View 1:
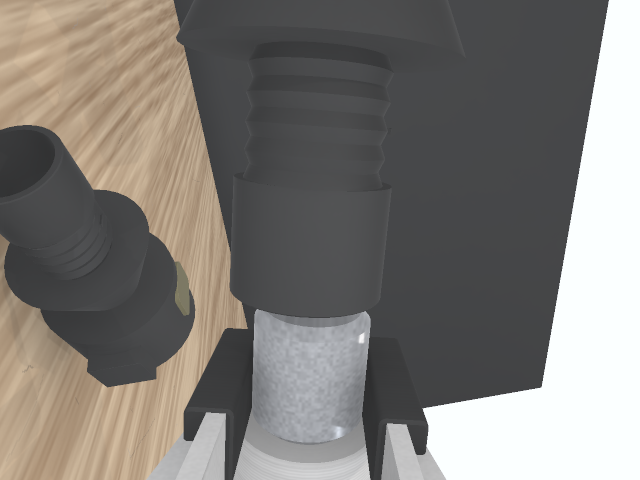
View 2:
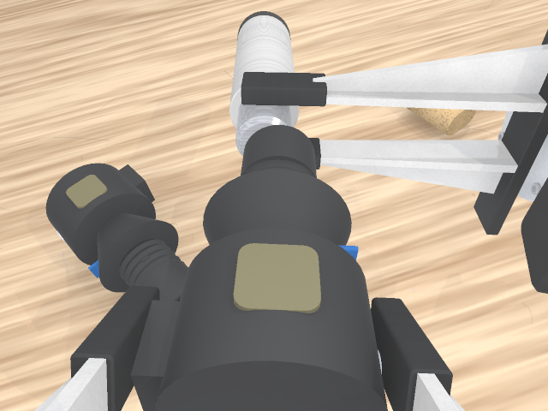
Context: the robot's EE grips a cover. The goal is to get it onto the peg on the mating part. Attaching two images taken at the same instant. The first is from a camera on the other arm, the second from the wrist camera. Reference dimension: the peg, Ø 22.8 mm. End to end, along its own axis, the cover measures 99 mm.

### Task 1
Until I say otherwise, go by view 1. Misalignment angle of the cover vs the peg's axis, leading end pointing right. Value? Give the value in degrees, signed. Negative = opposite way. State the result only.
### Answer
-1
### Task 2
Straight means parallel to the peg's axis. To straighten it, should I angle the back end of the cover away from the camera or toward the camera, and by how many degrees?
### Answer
Toward the camera, 3 degrees
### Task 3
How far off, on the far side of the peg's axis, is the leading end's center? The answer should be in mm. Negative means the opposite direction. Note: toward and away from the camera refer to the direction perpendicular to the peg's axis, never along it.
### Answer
-5.6
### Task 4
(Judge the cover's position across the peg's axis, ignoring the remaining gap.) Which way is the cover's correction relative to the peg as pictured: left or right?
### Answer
Right
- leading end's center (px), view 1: [305, 290]
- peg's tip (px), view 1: [313, 306]
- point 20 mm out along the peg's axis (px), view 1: [319, 206]
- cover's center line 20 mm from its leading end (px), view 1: [313, 181]
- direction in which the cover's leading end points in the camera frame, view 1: [-0.07, 0.97, 0.22]
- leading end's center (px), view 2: [279, 155]
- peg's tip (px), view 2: [264, 144]
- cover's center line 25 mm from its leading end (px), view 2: [277, 197]
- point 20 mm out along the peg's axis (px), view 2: [264, 175]
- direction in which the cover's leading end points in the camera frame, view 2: [0.03, -0.65, 0.76]
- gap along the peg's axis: 5.4 mm
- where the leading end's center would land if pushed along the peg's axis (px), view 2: [278, 147]
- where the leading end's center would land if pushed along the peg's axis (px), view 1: [303, 317]
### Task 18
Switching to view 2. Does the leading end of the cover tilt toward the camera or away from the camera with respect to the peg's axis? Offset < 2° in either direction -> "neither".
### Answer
neither
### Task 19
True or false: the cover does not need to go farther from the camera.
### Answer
True
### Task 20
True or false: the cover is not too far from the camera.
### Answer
False
